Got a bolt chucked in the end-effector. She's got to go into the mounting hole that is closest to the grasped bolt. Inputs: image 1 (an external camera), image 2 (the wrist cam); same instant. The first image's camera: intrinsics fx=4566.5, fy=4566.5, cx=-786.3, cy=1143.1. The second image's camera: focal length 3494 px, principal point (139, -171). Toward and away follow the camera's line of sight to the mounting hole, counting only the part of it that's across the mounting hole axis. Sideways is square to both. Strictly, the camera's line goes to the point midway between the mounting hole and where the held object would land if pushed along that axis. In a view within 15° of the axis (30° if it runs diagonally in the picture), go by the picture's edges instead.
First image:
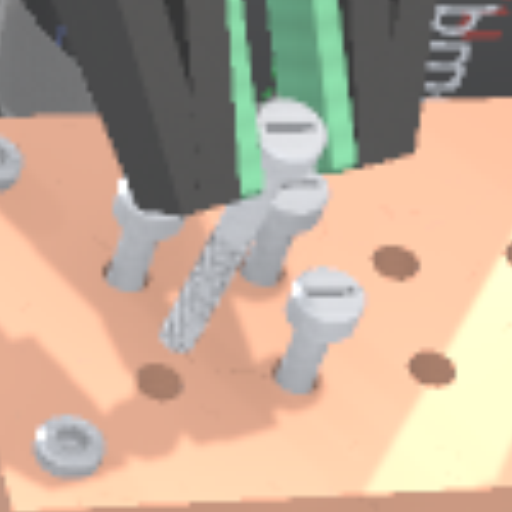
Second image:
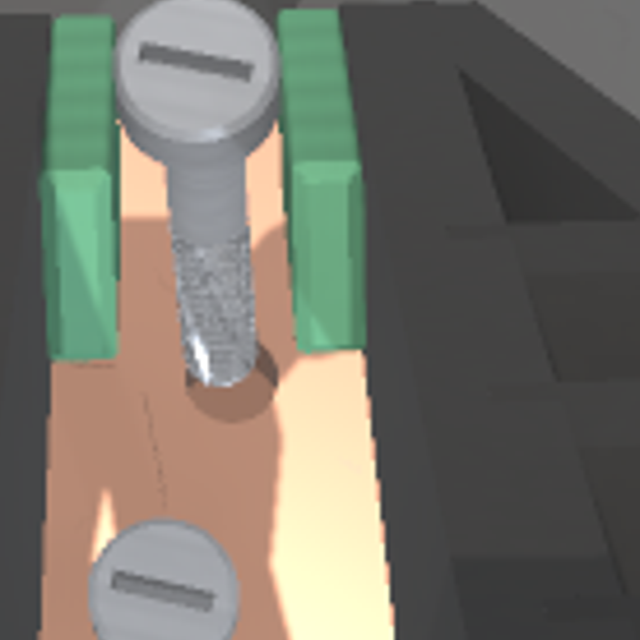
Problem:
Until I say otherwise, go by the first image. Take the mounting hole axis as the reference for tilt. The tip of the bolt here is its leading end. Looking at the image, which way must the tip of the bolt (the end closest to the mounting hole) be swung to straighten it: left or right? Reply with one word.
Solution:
right
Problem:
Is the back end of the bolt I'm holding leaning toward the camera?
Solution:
Yes.
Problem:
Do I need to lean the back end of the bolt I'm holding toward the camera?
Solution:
No.
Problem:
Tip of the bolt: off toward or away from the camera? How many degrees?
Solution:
Away, 4°
